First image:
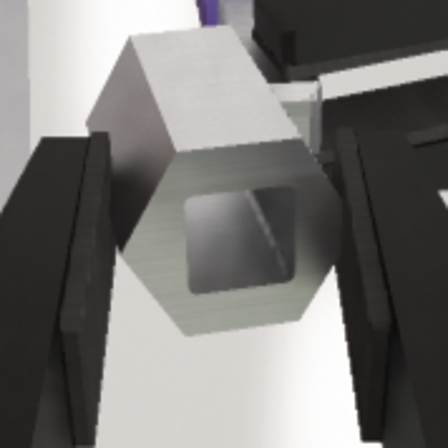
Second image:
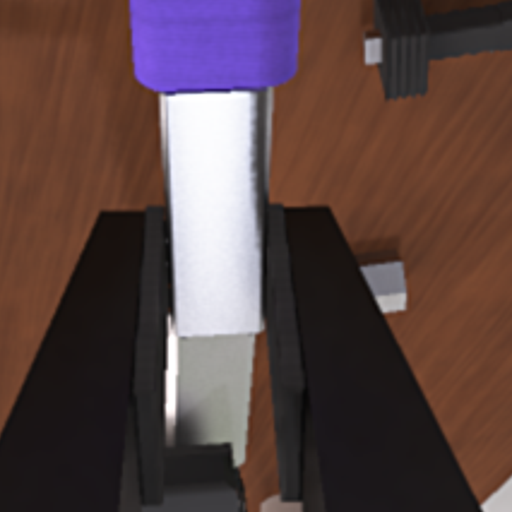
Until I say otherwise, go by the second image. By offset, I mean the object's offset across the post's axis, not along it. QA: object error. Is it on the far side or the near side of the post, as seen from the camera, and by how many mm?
Far side, 14.6 mm

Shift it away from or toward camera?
Toward

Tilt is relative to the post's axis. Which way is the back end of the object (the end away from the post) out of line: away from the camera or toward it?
Toward it

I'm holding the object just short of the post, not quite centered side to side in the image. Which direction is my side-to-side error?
Leftward.

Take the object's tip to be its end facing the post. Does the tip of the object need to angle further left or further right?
Further left

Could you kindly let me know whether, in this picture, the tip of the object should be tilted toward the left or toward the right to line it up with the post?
The tip should be tilted toward the left.
